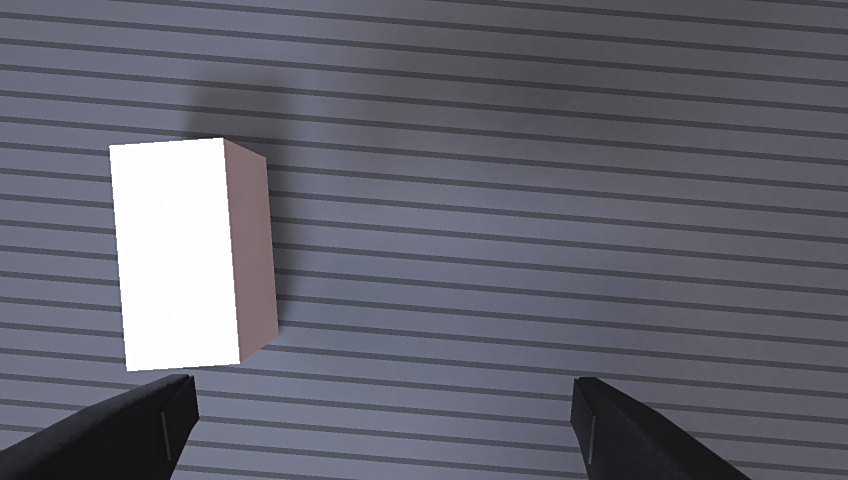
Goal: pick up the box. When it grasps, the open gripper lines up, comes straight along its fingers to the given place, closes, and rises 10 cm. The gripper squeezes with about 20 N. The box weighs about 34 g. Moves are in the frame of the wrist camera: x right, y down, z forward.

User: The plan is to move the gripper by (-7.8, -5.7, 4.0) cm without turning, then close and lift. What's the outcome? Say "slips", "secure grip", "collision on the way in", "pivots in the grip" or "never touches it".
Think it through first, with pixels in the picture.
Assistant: Open fingertips: (7, 183) and (292, 185)
Their height above the table: 5.4 cm
Way in: clear.
Between the pads: nothing. They close 0.5 cm short of it.
Answer: never touches it
